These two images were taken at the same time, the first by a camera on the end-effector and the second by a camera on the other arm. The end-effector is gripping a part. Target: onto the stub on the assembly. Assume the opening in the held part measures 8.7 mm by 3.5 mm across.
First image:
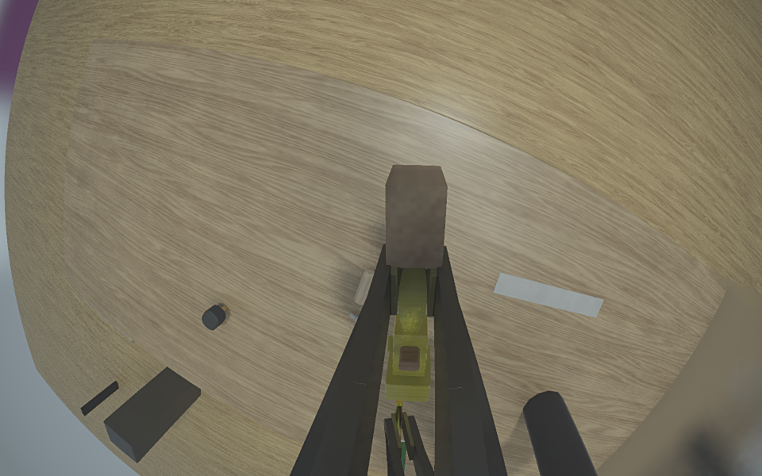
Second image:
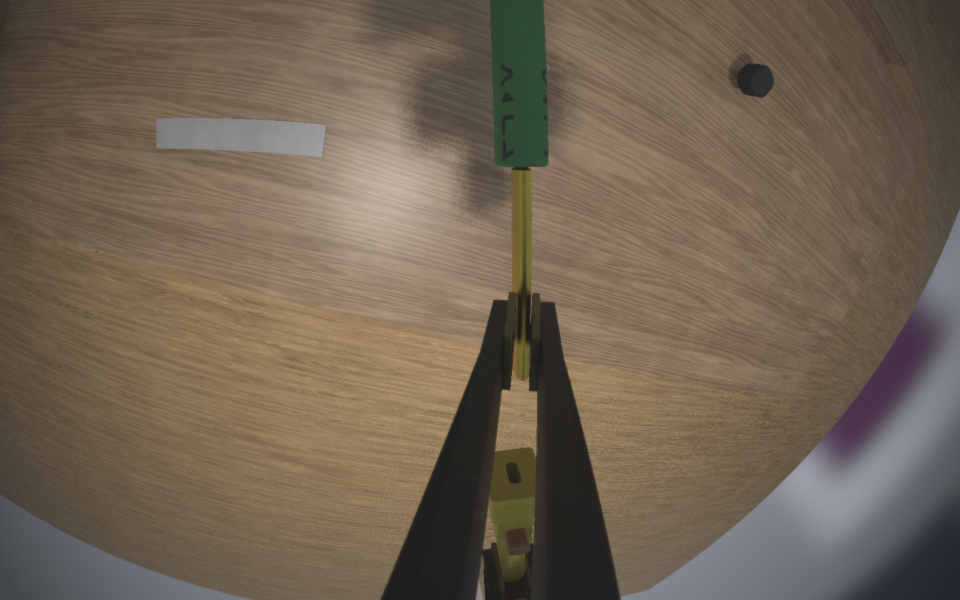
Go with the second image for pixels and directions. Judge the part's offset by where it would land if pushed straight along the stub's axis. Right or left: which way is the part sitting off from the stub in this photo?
left

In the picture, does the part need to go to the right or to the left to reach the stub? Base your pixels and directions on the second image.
It needs to go to the right.

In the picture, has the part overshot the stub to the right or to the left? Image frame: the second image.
It has overshot to the left.

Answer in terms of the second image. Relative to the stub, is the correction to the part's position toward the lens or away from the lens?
Away from the lens

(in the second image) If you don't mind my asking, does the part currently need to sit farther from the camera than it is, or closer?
farther
